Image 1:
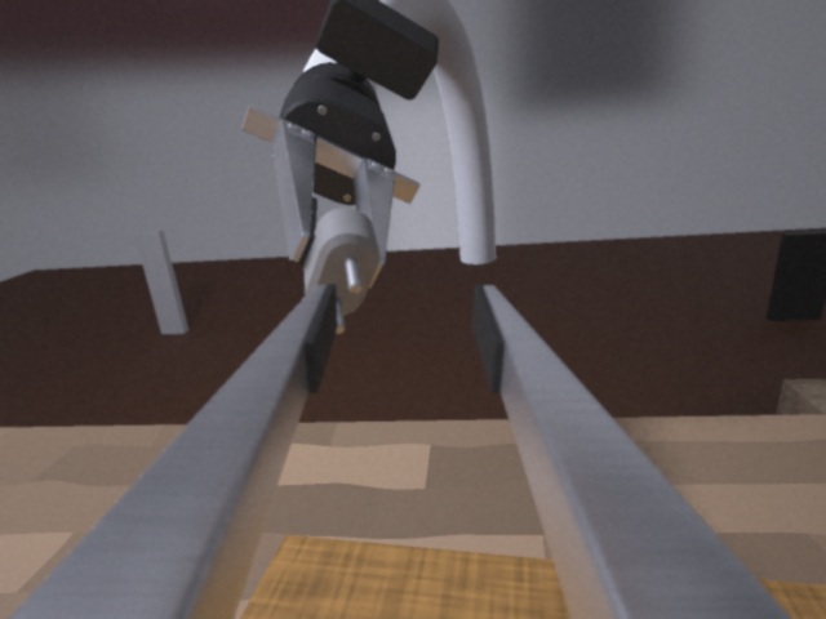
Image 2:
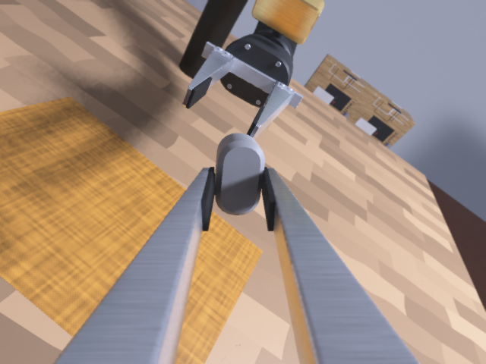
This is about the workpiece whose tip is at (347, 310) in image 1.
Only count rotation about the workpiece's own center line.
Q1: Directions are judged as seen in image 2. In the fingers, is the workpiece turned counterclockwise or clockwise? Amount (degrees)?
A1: 6 degrees clockwise
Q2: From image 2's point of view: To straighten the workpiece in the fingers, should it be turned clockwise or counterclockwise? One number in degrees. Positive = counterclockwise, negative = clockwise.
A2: +6
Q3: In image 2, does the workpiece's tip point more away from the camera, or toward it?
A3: Away
